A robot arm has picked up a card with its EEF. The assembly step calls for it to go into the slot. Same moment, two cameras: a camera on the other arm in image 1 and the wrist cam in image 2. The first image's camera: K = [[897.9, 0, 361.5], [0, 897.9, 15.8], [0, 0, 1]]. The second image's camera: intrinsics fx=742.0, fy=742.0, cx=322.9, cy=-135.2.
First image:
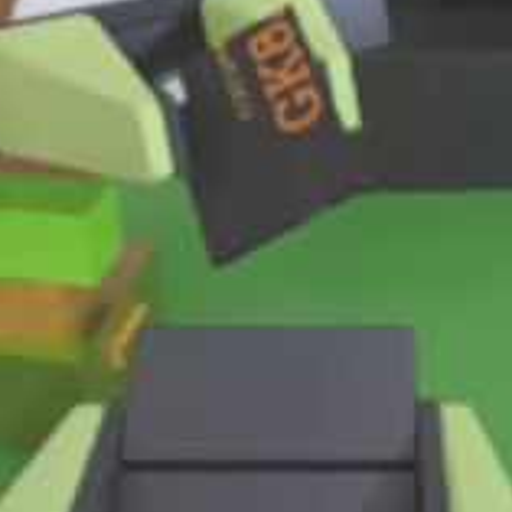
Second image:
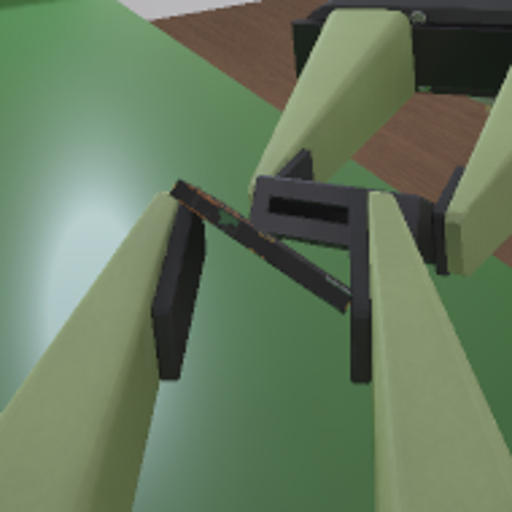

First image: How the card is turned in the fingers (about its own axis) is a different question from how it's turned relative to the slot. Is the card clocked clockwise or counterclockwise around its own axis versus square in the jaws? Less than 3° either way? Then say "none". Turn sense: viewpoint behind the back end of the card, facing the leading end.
Clockwise
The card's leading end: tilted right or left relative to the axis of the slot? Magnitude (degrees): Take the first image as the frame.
Right, 21°
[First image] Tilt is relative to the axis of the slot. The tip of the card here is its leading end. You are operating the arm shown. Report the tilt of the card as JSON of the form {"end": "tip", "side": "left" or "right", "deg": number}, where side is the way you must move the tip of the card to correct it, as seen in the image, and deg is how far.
{"end": "tip", "side": "left", "deg": 21}
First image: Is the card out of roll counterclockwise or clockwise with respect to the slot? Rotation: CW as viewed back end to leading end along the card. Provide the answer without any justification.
Clockwise
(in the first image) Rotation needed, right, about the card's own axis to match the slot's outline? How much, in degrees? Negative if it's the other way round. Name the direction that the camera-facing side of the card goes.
22
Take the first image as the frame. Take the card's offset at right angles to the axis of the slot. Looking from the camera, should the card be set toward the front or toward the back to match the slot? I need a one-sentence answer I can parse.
It should be set toward the front.
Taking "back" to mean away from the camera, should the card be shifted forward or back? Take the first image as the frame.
forward
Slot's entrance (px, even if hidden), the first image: x=278, y=337
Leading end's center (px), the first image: x=291, y=227
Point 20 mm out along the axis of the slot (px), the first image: x=286, y=181
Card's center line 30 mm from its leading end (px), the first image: x=228, y=53
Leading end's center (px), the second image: x=280, y=250
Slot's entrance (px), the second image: x=329, y=213
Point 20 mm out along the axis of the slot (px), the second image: x=280, y=198
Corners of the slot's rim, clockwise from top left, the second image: x=269, y=197, x=396, y=215, x=395, y=231, x=267, y=211
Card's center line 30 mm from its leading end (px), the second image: x=259, y=244
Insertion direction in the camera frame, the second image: [0.39, 0.49, 0.78]
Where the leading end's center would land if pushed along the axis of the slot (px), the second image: x=322, y=257
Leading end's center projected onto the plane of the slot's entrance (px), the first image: x=284, y=354
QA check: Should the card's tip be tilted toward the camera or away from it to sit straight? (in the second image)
The tip should be tilted 21° toward the camera.
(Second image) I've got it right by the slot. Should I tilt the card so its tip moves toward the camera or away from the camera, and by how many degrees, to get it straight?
Tip toward the camera, 21°
